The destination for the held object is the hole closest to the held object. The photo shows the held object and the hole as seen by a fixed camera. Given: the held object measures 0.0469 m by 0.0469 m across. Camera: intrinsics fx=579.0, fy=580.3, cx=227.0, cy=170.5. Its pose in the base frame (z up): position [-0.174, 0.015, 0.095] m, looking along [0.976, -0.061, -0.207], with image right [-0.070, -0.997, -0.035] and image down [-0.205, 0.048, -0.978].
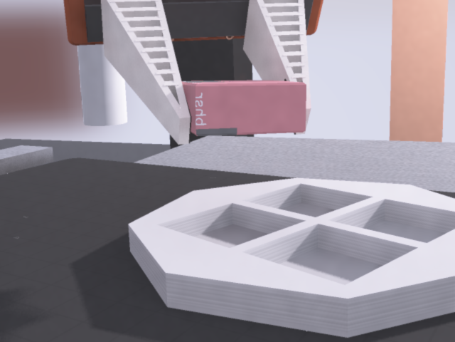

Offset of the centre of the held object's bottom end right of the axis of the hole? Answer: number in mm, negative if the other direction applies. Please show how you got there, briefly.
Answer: Leading end at (237, 128), hole at (231, 222)
Gap along the axis ≈ 45.4 mm
Pushed straight in, it lands at (240, 225)
Its miss has a component of 9.2 px right
Scale that way ≈ 2.13 px/mm
Offset = 9.2 / 2.13 = 4.3 mm
Answer: 4.3
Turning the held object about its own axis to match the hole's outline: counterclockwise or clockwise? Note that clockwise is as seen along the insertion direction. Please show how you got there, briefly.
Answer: Across its leading end, its midline runs from (187, 130) to (284, 127)
Matched to the hole, that would run from (199, 132) to (271, 124)
So it's rolled about 29° clockwise
Answer: counterclockwise
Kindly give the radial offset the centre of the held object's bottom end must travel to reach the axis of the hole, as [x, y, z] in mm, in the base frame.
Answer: [5.2, 3.9, 0.0]
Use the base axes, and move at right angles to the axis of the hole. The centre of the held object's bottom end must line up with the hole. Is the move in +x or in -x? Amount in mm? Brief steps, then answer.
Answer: Move right ≈ -4.3 mm, along [-0.07, -1.00, 0.00]
Move away from the camera ≈ 4.9 mm, along [1.00, -0.07, 0.00]
x: -4.3 × -0.07 + 4.9 × 1.0 = 5.2 mm
Answer: +x, 5.2 mm
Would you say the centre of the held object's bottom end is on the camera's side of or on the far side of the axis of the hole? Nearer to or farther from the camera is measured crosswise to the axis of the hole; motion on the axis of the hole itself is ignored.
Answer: camera's side
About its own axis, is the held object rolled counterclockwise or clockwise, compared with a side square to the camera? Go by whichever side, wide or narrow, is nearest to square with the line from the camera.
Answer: counterclockwise
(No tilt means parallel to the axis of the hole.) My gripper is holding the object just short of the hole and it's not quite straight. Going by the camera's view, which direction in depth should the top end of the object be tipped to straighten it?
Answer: Toward the camera
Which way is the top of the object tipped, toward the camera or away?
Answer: away
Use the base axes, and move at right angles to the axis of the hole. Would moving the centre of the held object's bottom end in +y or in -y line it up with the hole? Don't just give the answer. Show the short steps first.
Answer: Move right ≈ -4.3 mm, along [-0.07, -1.00, 0.00]
Move away from the camera ≈ 4.9 mm, along [1.00, -0.07, 0.00]
y: -4.3 × -1.0 + 4.9 × -0.07 = 4.0 mm
Answer: +y
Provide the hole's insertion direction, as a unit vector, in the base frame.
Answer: [0.00, 0.00, -1.00]
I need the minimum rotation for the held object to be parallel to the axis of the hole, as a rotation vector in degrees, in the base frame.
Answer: [-2, -2, 0]
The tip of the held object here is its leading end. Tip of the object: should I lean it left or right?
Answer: Right.
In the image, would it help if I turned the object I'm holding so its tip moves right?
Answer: Yes
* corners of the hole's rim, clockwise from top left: (156, 224), (232, 203), (306, 220), (229, 248)
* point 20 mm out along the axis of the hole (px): (229, 181)
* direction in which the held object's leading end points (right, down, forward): [0.01, 0.98, 0.18]
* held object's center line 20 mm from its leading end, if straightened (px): (235, 83)
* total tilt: 2 degrees
